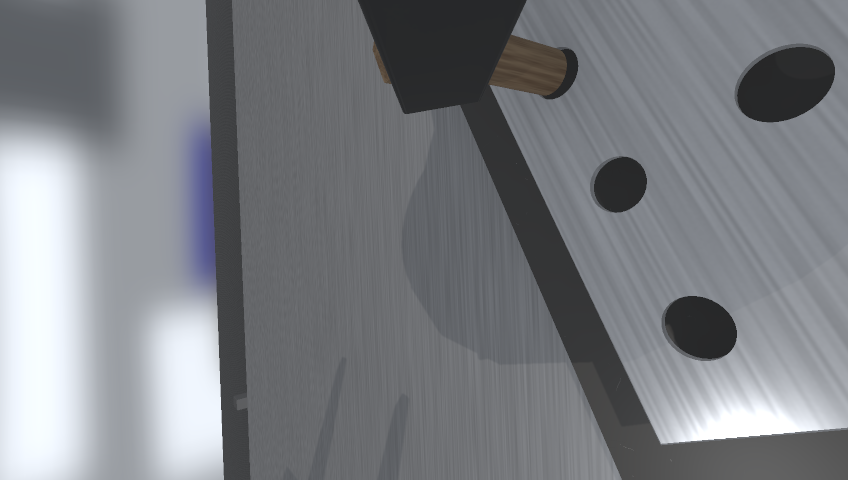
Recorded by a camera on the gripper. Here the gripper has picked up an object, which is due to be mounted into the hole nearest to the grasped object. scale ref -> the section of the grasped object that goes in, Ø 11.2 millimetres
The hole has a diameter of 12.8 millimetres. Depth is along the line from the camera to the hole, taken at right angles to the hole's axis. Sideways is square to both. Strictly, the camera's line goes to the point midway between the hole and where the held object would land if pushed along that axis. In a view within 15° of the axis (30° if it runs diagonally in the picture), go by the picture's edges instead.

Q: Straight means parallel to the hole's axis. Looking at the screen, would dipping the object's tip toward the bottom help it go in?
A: Yes

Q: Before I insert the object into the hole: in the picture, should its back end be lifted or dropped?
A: Lifted

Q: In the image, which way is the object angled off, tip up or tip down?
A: Tip up

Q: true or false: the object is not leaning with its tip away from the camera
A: true

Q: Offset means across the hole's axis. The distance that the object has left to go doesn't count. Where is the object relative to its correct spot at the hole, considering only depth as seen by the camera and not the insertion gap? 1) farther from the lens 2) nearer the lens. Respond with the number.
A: 1
